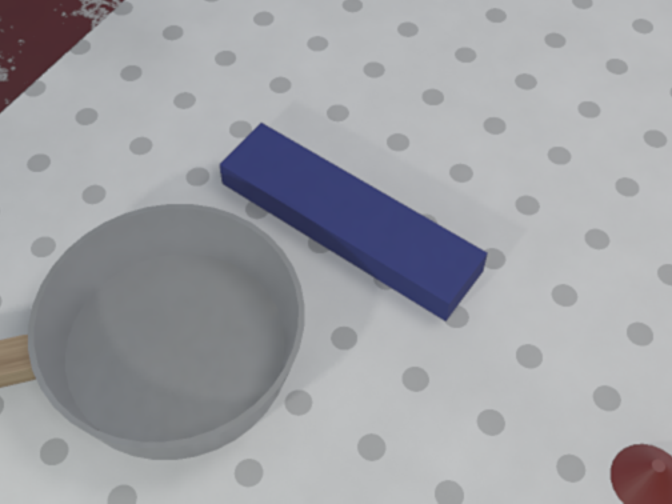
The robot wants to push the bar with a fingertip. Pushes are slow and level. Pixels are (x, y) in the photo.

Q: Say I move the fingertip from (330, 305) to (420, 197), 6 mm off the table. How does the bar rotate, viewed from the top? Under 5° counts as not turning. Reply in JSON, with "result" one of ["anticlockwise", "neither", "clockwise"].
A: {"result": "anticlockwise"}
